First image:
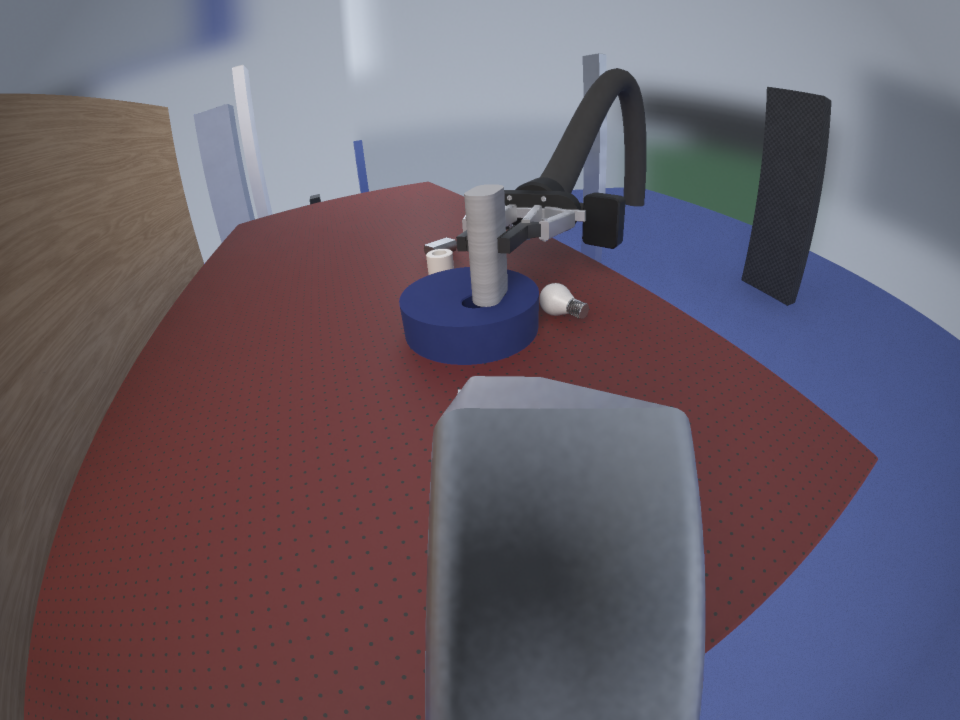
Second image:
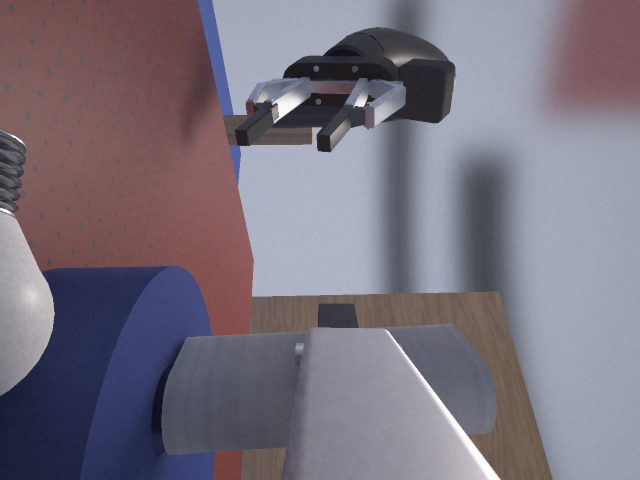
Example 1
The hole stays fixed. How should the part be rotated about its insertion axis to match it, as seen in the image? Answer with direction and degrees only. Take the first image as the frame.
clockwise 23 degrees
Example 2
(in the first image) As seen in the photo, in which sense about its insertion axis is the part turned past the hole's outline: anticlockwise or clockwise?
anticlockwise
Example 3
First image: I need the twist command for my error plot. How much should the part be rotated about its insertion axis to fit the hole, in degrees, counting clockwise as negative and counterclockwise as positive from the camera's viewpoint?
-23°
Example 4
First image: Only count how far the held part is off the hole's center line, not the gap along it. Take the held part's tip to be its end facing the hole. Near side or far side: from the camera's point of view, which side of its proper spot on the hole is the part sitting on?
Near side
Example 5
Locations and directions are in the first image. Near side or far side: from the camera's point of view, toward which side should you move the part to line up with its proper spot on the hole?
Far side
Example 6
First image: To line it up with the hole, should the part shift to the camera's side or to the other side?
the other side
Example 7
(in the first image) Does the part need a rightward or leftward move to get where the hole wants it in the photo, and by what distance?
Leftward, 5.4 mm
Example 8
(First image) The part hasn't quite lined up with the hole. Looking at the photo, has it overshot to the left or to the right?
It has overshot to the right.
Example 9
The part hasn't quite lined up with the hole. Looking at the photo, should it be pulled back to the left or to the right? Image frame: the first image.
It should be pulled back to the left.
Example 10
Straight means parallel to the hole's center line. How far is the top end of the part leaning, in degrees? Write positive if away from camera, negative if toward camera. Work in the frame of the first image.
-2°
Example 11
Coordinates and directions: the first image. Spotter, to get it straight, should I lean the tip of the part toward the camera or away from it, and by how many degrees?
Toward the camera, 2°
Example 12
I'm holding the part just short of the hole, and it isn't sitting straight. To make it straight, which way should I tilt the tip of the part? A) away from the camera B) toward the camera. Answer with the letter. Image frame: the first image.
B
